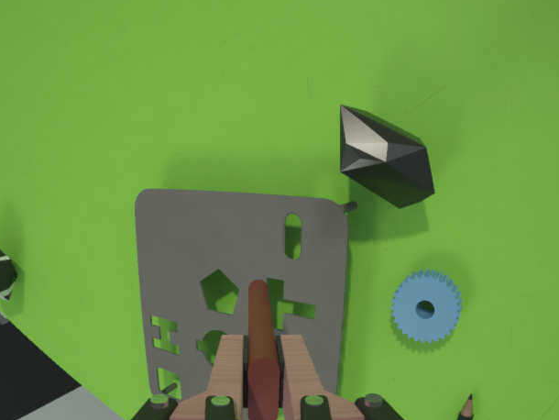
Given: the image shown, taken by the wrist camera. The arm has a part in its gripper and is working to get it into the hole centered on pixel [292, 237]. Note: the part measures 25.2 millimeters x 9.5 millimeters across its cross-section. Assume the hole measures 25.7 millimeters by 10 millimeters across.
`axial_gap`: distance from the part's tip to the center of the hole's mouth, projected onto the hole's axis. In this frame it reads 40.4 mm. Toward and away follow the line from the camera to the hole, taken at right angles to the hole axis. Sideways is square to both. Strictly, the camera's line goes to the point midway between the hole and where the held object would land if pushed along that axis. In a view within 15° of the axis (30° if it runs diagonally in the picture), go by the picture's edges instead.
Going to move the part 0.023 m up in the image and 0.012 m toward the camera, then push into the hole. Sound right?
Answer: Not yet. Swing the part's back end 14.4° up in the image and 28.0° away from the camera, pivoting on its tip. Then make that move, and push it straight in.
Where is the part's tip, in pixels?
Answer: (258, 304)
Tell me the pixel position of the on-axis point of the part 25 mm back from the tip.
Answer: (259, 323)
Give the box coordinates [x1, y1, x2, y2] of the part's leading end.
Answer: [248, 279, 268, 328]
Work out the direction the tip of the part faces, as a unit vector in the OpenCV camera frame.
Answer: [-0.01, -0.26, 0.96]
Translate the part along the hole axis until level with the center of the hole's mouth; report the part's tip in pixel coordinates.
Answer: (294, 282)
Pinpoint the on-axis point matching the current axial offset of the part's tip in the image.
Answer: (254, 252)
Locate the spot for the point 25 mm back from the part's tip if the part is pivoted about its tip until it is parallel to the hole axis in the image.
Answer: (229, 321)
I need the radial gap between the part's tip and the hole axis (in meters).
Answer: 0.026 m
